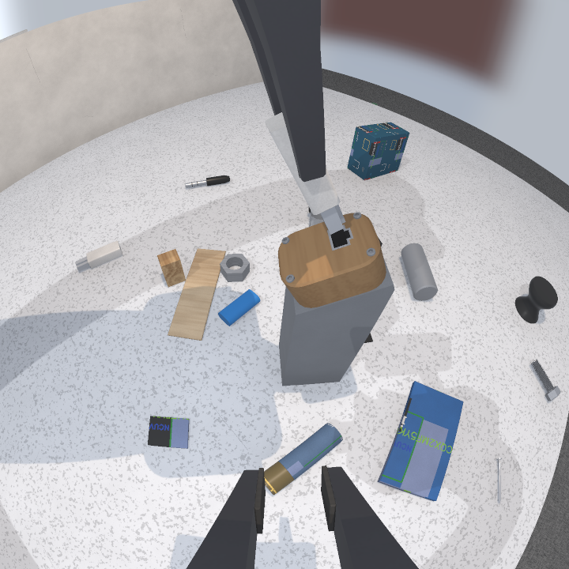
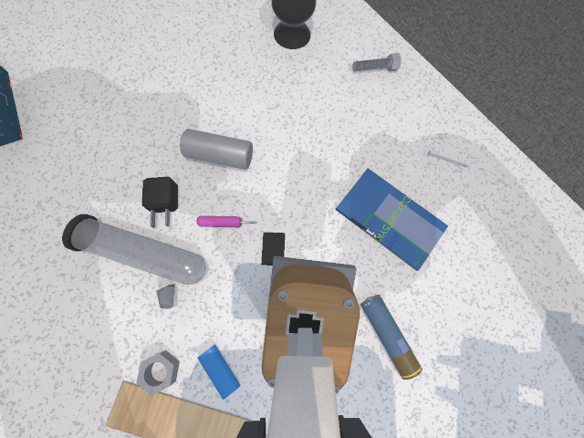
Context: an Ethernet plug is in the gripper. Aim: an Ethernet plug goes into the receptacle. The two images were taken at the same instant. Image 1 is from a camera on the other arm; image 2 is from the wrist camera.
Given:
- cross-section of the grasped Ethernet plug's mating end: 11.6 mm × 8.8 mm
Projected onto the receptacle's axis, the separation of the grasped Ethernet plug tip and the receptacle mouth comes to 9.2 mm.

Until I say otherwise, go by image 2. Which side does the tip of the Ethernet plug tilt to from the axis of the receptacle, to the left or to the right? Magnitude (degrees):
2.3° right

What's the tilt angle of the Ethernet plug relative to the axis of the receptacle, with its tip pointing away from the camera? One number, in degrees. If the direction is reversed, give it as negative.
-1.4

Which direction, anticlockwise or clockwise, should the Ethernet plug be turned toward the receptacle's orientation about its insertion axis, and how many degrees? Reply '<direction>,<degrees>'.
clockwise,8.2

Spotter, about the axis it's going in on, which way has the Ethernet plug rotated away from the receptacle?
Counterclockwise
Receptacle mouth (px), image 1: (338, 237)
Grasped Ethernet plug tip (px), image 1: (333, 224)
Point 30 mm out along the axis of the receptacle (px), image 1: (319, 190)
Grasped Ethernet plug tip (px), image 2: (305, 341)
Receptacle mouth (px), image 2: (304, 326)
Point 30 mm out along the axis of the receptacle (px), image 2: (307, 386)
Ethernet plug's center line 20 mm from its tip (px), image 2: (304, 385)
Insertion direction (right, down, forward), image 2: [0.02, -0.21, 0.98]
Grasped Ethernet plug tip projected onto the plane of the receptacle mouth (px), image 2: (304, 326)
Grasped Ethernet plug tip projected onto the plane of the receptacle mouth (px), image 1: (338, 237)
